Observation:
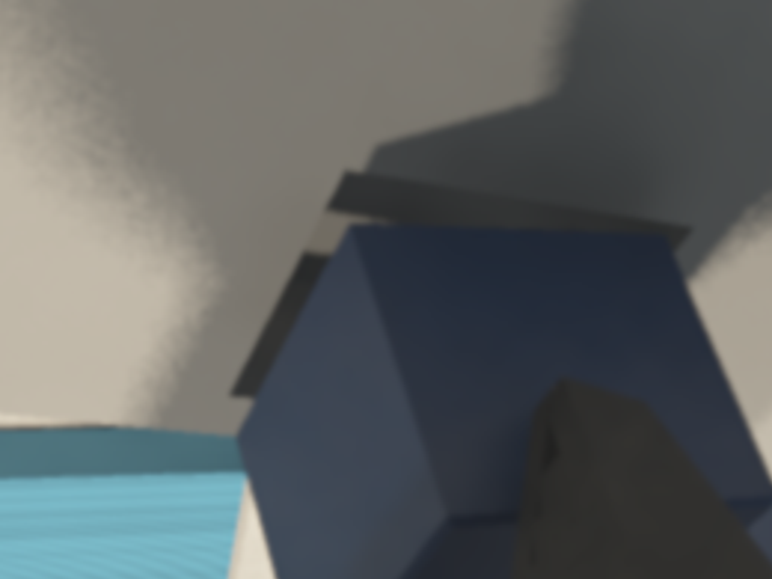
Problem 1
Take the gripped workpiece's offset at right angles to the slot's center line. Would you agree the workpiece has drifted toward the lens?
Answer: Yes

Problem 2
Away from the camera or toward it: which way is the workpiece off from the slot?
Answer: toward

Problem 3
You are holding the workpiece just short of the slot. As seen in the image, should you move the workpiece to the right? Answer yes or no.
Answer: Yes

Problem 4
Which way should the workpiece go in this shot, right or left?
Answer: It should go right.

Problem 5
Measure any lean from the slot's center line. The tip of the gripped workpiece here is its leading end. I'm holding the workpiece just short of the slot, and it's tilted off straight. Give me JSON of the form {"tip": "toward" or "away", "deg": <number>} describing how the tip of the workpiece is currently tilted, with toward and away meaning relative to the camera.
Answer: {"tip": "toward", "deg": 3}

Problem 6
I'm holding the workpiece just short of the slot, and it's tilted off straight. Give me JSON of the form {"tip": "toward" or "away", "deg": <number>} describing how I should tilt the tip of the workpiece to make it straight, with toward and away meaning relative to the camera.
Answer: {"tip": "away", "deg": 3}

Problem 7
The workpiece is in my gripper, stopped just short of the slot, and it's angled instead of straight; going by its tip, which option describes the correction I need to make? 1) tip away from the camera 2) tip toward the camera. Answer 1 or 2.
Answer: 1

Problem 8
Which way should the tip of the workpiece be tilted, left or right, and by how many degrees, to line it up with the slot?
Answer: Right, 8 degrees
